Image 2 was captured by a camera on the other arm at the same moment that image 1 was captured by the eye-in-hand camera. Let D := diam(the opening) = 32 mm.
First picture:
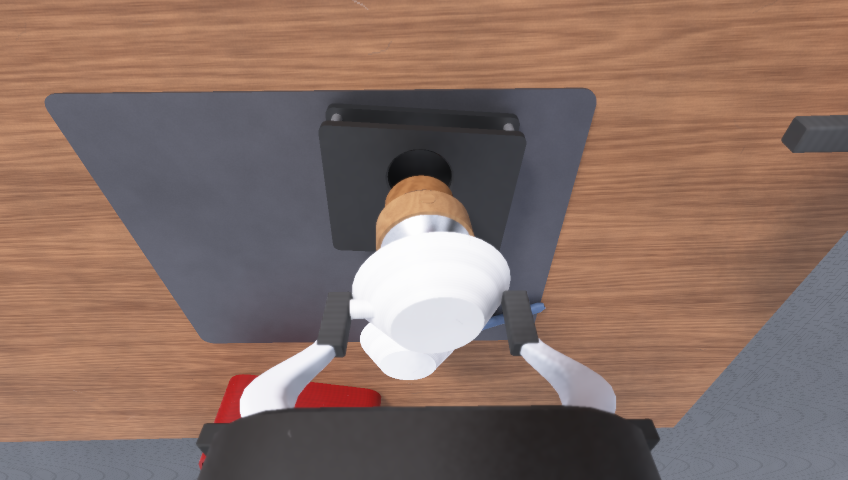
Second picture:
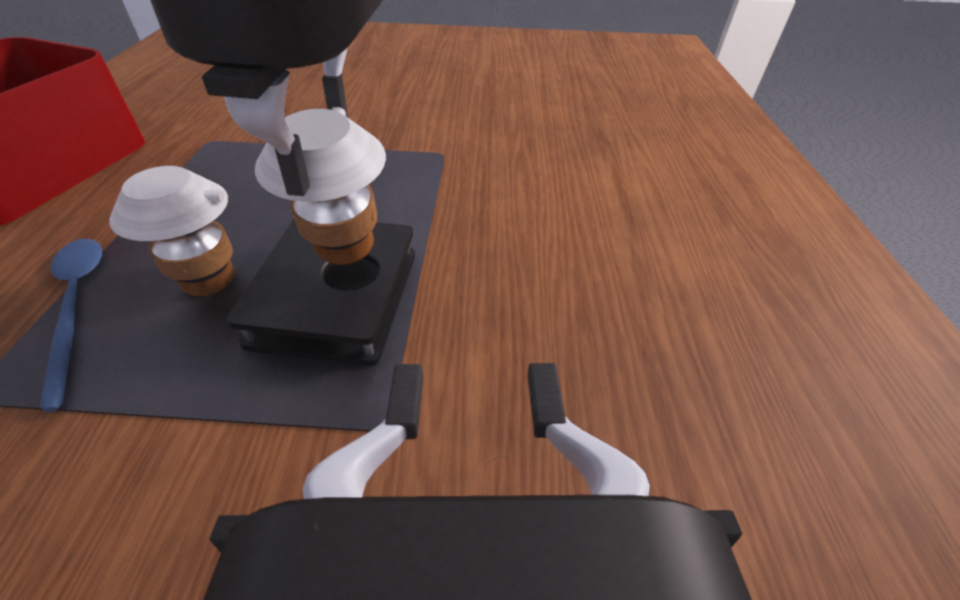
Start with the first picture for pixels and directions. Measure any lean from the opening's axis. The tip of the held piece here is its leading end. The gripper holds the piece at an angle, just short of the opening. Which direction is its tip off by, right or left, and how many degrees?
Left, 5.7 degrees
